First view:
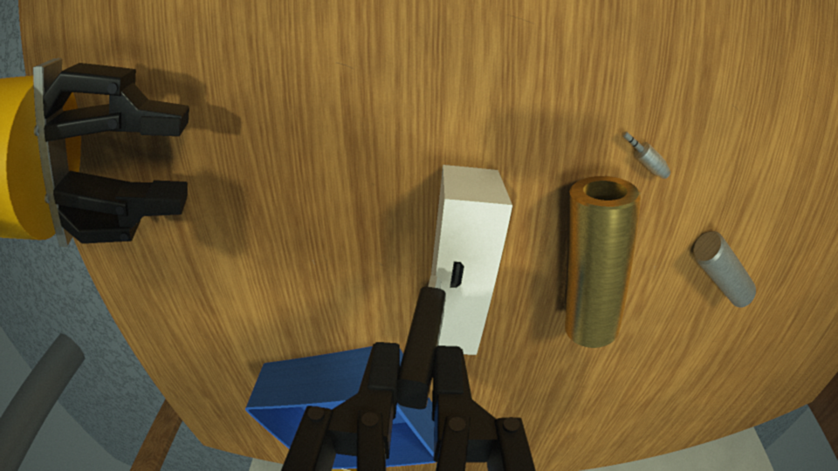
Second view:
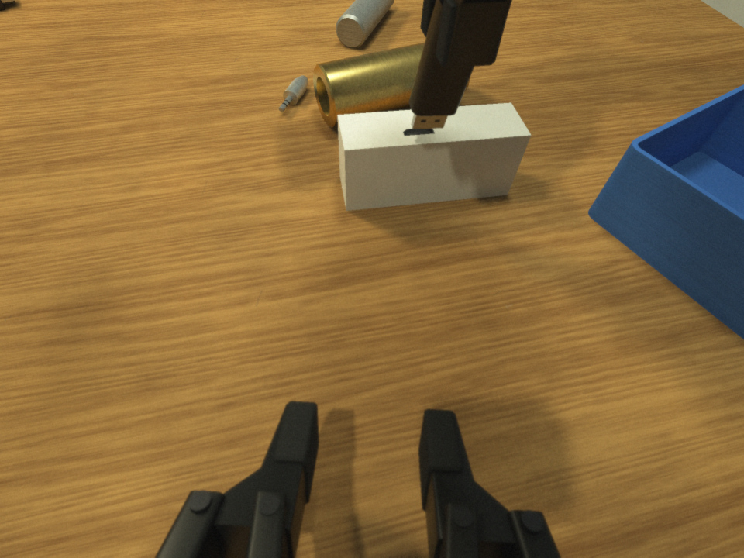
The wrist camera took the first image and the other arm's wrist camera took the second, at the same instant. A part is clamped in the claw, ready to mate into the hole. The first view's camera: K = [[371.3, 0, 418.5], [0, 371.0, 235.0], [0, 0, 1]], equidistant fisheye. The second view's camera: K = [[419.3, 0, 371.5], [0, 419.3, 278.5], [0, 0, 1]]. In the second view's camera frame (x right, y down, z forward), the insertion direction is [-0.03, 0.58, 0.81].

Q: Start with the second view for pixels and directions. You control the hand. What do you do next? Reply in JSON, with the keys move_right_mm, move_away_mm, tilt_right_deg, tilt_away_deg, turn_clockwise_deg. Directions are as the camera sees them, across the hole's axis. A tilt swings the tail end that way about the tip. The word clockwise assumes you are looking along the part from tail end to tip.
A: {"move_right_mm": -3.1, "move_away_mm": 8.9, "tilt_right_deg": -8, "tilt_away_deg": 6, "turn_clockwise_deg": 2}
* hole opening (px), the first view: [457, 275]
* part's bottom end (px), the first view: [435, 287]
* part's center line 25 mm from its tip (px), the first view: [425, 335]
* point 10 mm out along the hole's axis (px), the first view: [458, 289]
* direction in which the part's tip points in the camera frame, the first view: [0.18, -0.59, 0.79]
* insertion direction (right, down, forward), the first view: [0.04, -0.52, 0.85]
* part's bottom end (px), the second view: [426, 125]
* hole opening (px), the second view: [418, 131]
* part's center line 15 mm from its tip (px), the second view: [436, 95]
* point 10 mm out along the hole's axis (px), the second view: [421, 111]
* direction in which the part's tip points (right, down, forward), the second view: [-0.15, 0.47, 0.87]
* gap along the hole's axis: 10 mm
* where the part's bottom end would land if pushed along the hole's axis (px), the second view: [423, 144]
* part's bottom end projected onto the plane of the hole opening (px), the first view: [435, 273]
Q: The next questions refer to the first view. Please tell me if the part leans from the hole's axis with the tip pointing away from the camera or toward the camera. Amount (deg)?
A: 5° toward
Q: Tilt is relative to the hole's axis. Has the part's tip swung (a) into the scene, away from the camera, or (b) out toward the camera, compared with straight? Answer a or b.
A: b
